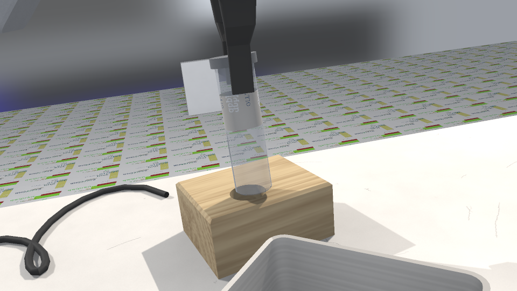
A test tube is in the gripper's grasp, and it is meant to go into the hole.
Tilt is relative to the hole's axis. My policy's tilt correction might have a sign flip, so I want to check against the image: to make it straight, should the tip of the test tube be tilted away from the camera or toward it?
The tip should be tilted away from the camera.

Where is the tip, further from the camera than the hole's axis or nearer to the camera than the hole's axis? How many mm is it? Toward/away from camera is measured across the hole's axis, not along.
nearer, 5.7 mm

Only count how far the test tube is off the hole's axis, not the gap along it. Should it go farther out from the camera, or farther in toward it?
Farther out from the camera, 5.7 mm.

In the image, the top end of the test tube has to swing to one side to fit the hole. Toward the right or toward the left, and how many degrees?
Toward the right, 2.7°

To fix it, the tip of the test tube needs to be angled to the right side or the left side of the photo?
It needs to be angled to the left side.

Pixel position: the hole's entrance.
(247, 192)

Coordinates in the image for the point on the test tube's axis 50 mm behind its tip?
(241, 110)

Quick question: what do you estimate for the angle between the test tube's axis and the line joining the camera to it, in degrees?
69.3°

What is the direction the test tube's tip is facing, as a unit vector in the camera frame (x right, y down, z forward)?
[0.15, 0.95, 0.26]

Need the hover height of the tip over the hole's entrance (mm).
4.4 mm

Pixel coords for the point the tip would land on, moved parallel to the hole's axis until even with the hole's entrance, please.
(254, 195)

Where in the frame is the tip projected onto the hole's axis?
(247, 185)
